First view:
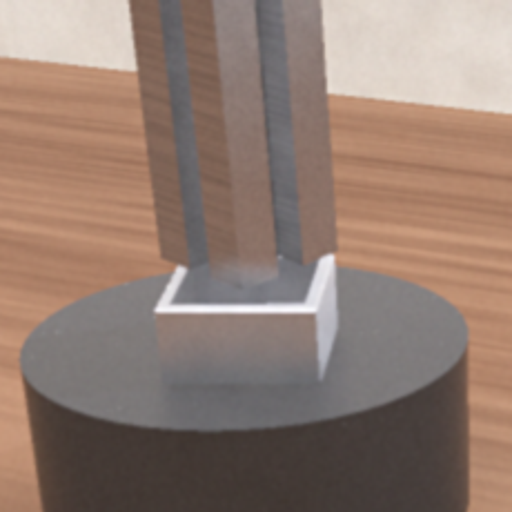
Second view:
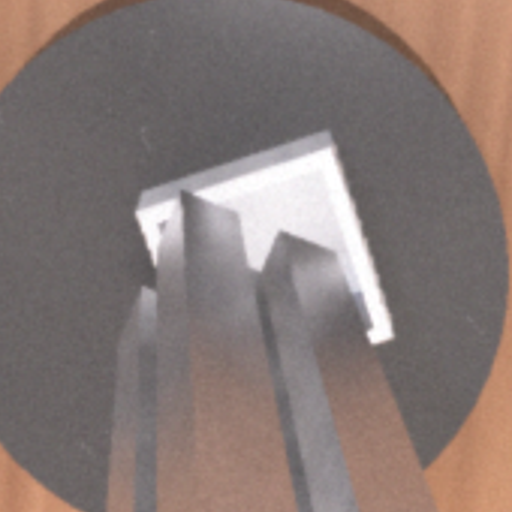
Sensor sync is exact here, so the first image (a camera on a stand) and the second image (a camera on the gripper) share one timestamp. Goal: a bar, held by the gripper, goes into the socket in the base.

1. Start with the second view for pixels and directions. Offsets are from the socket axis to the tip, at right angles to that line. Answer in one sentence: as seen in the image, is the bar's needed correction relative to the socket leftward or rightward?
Its needed correction is rightward.
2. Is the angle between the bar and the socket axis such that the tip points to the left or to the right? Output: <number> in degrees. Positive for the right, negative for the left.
-3
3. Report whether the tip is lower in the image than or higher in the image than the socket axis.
lower
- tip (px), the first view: [249, 254]
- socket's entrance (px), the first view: [246, 280]
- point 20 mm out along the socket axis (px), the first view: [237, 150]
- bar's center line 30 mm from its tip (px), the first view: [230, 60]
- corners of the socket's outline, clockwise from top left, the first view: [192, 258], [321, 257], [305, 304], [168, 304]
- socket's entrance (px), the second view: [267, 276]
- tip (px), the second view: [226, 296]
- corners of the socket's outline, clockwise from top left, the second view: [155, 222], [322, 167], [375, 329], [213, 381]
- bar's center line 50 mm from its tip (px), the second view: [245, 427]
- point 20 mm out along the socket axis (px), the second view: [266, 321]
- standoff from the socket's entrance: 2 mm
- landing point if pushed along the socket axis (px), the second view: [227, 291]
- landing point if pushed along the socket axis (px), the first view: [250, 269]
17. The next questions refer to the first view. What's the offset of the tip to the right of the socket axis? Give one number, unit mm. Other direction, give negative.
1
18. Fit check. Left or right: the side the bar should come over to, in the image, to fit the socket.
Left
